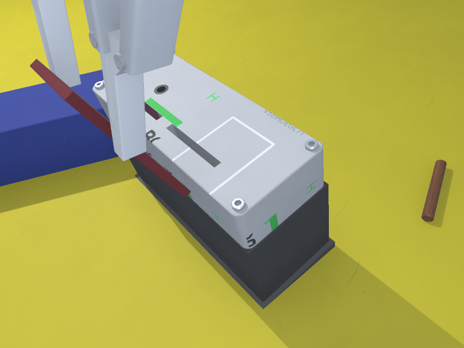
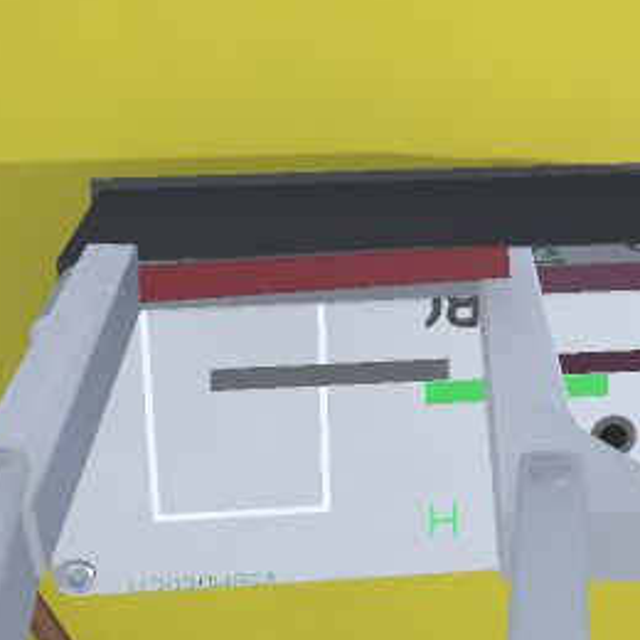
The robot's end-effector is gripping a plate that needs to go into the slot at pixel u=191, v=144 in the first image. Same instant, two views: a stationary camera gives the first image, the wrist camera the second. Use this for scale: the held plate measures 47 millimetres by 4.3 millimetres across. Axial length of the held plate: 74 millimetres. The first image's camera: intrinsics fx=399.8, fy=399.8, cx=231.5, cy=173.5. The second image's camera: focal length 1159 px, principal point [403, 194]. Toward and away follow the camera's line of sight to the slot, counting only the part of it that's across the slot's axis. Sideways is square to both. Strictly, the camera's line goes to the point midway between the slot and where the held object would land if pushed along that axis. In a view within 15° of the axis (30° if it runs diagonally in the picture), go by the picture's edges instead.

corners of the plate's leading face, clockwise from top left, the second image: [142, 263], [391, 248], [392, 270], [143, 286]
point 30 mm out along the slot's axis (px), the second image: [337, 443]

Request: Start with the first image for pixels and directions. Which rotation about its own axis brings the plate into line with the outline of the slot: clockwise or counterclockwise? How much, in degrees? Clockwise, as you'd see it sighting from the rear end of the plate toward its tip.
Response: 0°
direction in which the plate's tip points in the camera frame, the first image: [0.47, 0.50, 0.73]
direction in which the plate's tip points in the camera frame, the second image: [-0.21, 0.05, 0.98]

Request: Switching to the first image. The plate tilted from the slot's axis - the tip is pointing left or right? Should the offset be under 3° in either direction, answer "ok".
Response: right

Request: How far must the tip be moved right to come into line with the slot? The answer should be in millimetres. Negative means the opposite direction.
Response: 19.6

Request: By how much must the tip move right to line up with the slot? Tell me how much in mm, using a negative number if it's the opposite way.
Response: 19.6

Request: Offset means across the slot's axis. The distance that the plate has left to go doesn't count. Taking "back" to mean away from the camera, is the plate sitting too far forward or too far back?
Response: too far forward
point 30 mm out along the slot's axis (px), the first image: [176, 103]
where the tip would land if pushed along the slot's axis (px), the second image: [270, 259]
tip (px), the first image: [164, 173]
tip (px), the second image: [270, 267]
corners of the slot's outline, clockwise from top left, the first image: [165, 128], [172, 123], [221, 162], [214, 167]
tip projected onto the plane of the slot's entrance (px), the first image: [167, 179]
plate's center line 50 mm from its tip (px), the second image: [305, 270]
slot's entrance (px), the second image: [330, 374]

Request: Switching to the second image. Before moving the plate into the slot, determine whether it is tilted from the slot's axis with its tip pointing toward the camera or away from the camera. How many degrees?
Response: away, 17°

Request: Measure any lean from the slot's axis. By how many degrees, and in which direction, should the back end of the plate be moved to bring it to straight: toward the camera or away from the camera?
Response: 17°, away from the camera
